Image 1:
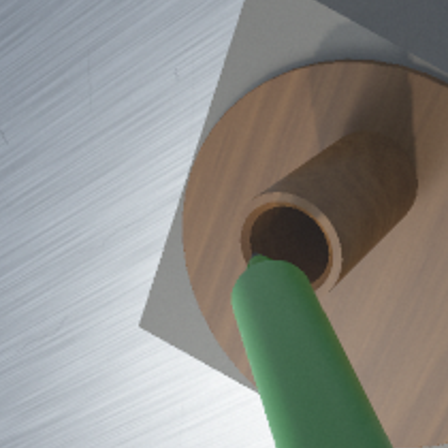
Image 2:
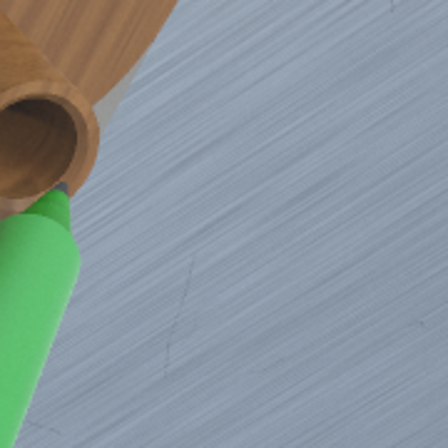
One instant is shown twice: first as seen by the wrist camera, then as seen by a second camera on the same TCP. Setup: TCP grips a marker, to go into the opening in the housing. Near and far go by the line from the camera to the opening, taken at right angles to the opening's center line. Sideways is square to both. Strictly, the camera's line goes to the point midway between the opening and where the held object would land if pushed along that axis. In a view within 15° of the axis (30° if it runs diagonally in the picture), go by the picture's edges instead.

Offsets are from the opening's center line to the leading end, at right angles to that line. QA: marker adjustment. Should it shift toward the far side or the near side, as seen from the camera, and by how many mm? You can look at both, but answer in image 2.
Near side, 2.6 mm
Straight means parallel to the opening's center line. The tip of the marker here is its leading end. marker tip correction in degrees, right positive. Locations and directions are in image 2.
-26
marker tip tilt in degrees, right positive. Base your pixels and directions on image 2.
26
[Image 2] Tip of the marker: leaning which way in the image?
Right
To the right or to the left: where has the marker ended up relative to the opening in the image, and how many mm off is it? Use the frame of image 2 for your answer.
To the right, 0.9 mm
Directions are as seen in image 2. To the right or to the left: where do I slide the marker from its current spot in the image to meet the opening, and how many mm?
To the left, 0.9 mm
